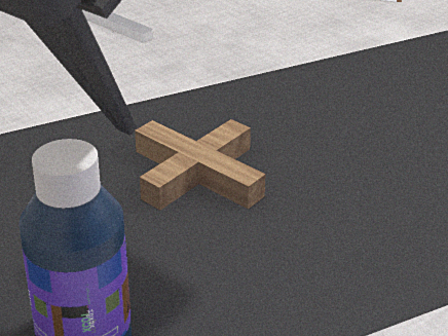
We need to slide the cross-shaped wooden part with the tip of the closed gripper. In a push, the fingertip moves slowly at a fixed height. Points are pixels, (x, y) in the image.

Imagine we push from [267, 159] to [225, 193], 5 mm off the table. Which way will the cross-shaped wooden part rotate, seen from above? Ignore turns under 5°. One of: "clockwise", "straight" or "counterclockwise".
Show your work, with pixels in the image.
In the image, it goes mostly left.
The center of mass is at [197, 162].
The push's line passes below the center of mass.
Pushing left, below the center of mass, turns it clockwise.
Answer: clockwise
